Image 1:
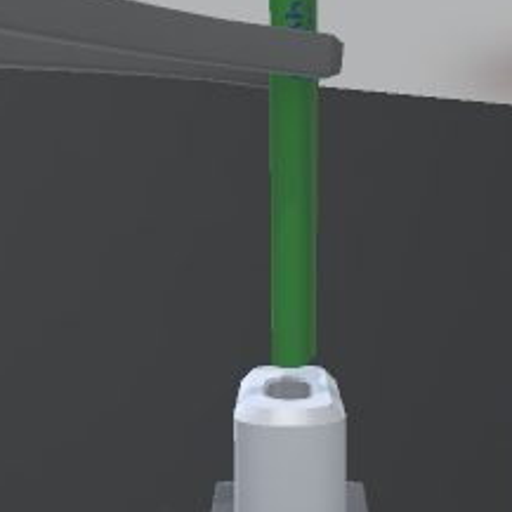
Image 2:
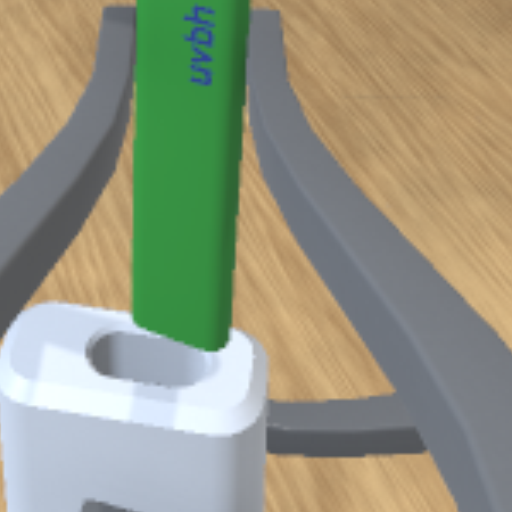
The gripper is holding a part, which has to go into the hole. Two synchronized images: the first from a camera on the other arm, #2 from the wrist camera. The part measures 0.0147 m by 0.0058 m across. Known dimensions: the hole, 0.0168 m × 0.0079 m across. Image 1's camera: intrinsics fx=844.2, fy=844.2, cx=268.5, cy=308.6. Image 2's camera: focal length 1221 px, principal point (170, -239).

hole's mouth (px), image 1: (290, 387)
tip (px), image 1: (295, 358)
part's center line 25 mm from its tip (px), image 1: (294, 209)
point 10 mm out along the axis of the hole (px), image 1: (289, 330)
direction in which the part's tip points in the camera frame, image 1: [0.01, 0.99, 0.16]
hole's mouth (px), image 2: (148, 355)
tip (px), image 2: (180, 324)
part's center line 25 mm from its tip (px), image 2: (185, 187)
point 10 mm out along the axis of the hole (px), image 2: (147, 303)
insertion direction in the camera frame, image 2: [0.01, 0.92, 0.40]
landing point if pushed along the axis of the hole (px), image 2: (180, 354)
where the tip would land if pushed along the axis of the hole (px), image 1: (295, 393)
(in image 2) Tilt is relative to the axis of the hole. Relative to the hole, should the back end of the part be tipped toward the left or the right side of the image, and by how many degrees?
Toward the left side, 1.8 degrees
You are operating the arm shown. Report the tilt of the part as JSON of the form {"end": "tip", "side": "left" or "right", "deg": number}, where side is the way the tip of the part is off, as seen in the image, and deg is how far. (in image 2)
{"end": "tip", "side": "left", "deg": 1.8}
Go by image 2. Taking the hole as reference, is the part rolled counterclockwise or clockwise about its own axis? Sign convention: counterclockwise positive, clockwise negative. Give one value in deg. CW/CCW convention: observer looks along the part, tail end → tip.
-11.9
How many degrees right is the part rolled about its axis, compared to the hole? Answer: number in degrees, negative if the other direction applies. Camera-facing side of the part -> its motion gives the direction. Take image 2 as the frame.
-11.9
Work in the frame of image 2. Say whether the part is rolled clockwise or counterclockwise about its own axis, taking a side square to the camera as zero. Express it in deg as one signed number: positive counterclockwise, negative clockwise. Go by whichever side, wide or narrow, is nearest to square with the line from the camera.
-20.1
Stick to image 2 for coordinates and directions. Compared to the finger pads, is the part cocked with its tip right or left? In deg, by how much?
0.8° left
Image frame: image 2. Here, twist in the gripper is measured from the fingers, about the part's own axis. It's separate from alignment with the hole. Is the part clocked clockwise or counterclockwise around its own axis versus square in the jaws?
clockwise
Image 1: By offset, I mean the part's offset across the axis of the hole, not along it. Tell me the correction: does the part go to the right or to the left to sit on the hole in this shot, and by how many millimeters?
To the left, 0.9 millimeters
